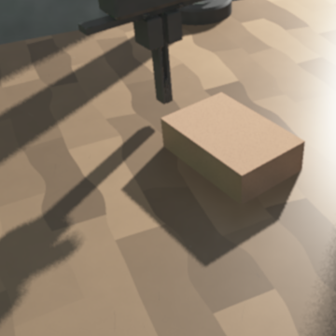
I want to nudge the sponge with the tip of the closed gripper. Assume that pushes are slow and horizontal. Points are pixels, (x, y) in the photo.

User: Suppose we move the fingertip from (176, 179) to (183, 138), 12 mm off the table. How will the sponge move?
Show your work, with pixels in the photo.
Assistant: In the photo, it goes mostly up.
The center of mass is at (230, 143).
The push's line passes left of the center of mass.
Pushing up, left of the center of mass, turns it clockwise.
Answer: It slides, and turns clockwise by about 15° (seen from above).
